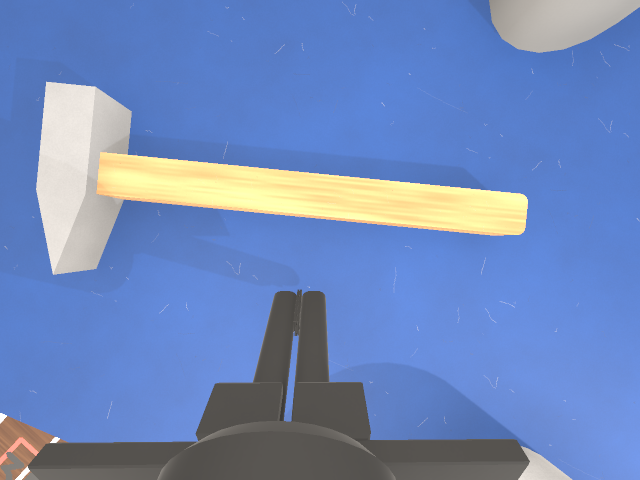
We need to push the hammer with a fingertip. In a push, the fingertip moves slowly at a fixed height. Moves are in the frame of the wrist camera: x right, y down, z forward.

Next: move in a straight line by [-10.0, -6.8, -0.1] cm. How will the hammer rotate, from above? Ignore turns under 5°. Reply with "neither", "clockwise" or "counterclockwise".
counterclockwise

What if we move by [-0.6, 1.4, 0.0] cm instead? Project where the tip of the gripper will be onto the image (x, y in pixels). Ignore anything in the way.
[289, 321]

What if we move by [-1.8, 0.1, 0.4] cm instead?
[268, 296]

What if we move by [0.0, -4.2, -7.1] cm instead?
[279, 198]
